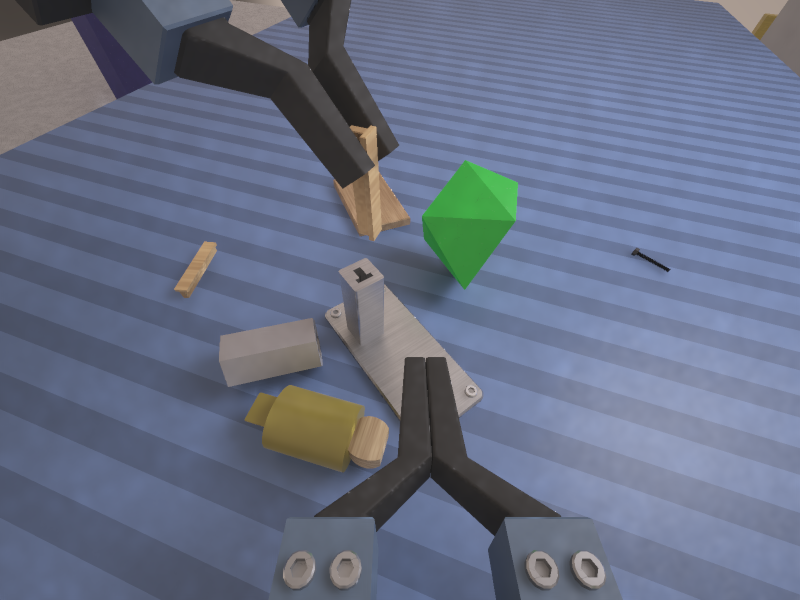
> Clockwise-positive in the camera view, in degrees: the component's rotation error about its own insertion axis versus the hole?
-32°
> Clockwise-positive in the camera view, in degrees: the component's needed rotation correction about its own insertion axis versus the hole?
32°
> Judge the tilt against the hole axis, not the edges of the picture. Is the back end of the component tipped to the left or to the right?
left
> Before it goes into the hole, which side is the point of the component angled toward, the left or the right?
It's angled toward the right.
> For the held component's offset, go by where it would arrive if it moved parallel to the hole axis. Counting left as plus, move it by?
4 mm
